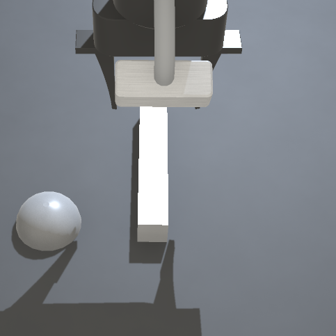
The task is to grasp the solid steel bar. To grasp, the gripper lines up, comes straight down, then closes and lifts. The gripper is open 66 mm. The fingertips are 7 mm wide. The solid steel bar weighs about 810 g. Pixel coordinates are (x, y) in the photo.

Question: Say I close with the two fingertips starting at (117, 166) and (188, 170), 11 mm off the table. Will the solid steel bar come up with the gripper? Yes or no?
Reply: Yes
